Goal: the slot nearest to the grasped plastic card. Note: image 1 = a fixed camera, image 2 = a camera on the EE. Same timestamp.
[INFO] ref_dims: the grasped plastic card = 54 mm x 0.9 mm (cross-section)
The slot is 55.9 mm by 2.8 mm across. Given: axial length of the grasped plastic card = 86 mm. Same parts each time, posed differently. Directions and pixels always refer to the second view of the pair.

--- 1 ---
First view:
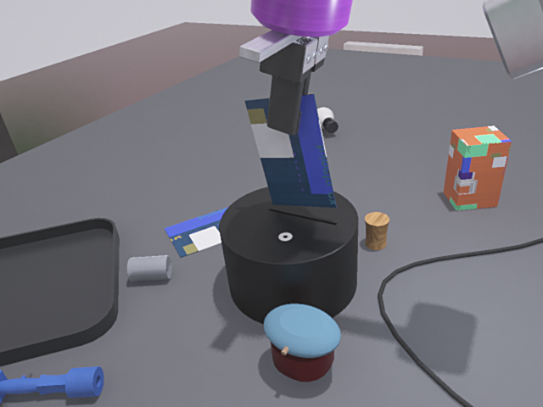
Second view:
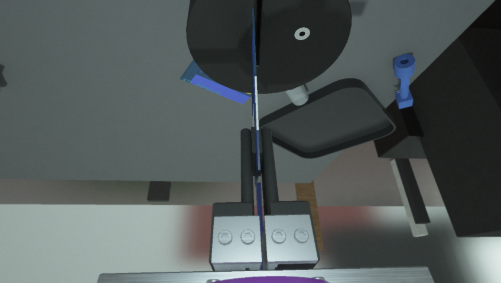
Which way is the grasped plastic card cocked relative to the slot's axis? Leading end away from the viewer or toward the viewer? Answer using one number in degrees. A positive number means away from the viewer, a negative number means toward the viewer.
-10

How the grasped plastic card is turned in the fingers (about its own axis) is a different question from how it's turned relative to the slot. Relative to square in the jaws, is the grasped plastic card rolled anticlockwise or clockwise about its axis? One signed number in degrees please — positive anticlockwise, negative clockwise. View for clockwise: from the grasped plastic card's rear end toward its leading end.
0

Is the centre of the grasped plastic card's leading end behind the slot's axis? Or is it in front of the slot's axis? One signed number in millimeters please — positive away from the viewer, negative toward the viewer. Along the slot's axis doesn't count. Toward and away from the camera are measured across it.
0

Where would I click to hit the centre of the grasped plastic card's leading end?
(252, 42)

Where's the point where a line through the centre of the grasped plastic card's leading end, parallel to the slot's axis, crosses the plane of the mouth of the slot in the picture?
(251, 34)

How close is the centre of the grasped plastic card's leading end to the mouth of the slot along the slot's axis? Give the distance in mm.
7 mm

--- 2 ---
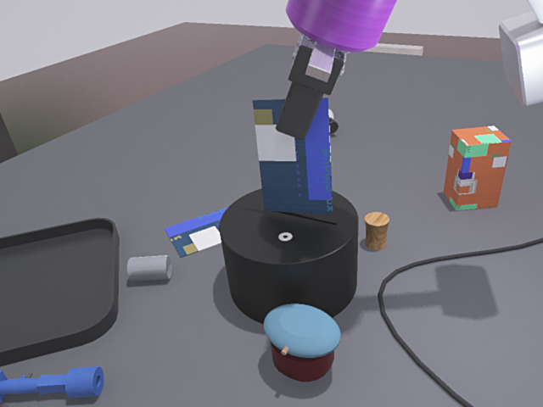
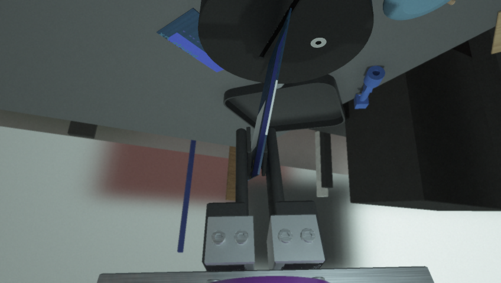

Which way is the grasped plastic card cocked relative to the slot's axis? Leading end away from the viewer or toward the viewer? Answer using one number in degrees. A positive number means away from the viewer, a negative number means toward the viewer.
-1

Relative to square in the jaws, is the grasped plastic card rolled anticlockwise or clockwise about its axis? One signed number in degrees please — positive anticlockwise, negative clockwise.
-7

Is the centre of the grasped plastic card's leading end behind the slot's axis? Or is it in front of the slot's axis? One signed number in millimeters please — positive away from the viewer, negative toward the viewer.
3

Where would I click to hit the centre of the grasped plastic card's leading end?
(278, 40)

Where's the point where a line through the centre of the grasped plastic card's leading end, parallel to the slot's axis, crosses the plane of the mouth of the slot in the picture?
(278, 34)

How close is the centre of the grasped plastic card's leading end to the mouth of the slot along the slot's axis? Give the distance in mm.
4 mm
